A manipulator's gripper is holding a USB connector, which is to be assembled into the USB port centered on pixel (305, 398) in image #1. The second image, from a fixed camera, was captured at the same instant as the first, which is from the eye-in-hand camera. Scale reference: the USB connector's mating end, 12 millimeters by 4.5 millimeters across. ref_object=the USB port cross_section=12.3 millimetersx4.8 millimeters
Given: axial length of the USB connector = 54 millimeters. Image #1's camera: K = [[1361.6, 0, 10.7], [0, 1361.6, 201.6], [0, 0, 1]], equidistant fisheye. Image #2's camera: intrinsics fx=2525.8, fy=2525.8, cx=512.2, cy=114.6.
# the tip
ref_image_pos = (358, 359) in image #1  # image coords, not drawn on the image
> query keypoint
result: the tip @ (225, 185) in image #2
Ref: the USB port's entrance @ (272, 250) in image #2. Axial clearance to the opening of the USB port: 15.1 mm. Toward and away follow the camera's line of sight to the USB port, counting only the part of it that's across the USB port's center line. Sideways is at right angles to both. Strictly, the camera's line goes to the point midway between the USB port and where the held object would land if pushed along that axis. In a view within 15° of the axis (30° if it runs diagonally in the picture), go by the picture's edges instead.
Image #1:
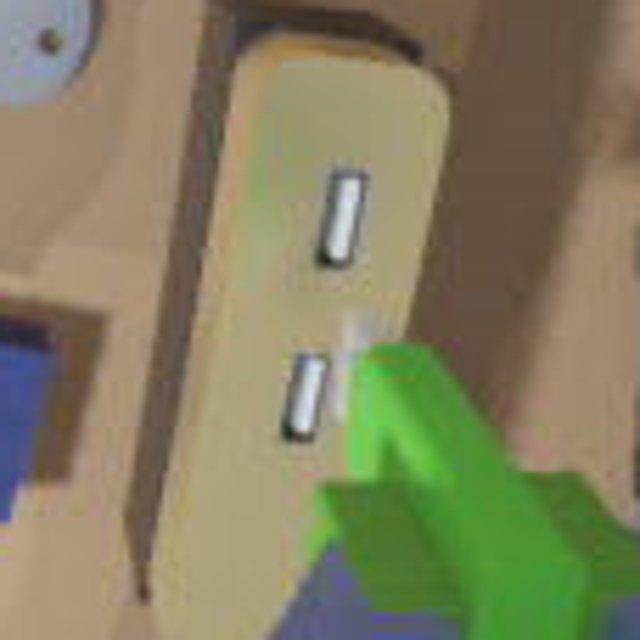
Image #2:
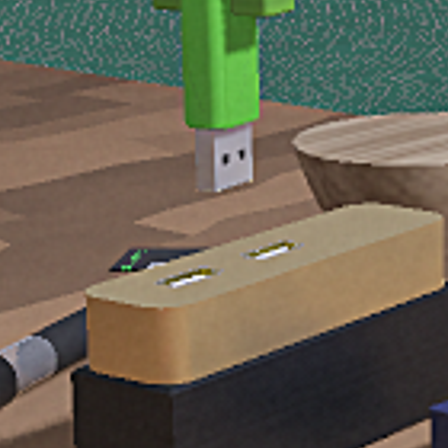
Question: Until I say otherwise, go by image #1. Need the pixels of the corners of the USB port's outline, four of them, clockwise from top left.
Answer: (295, 352), (333, 355), (313, 443), (277, 441)

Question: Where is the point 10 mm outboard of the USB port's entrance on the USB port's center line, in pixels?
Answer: (322, 435)

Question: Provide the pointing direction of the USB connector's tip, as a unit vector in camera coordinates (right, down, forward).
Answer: [-0.01, -0.30, 0.95]

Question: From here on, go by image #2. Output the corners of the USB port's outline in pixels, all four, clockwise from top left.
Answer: (241, 255), (283, 241), (302, 245), (260, 258)

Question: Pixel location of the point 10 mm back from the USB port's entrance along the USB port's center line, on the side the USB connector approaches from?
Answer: (270, 199)

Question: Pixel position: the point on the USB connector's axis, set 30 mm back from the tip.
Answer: (219, 26)

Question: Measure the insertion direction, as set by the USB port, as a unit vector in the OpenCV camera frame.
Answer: [0.02, 0.98, 0.20]

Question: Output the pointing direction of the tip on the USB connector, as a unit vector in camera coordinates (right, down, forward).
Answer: [0.02, 0.98, 0.20]

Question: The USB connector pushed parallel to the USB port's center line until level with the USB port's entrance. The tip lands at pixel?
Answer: (228, 263)

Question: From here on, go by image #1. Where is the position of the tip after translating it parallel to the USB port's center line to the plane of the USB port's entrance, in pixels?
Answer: (327, 309)

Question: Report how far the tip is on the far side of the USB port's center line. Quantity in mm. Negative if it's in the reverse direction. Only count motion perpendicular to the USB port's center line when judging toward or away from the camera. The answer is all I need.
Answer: -9

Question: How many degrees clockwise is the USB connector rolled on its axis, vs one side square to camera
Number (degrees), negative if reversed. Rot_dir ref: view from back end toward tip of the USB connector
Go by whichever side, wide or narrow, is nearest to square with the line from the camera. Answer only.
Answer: 34

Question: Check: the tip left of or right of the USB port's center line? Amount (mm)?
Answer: Right, 8 mm

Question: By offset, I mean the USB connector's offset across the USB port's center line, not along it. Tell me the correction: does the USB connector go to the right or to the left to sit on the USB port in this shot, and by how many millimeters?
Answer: To the left, 8 millimeters

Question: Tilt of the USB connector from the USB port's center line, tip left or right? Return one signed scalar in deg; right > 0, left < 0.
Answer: 0
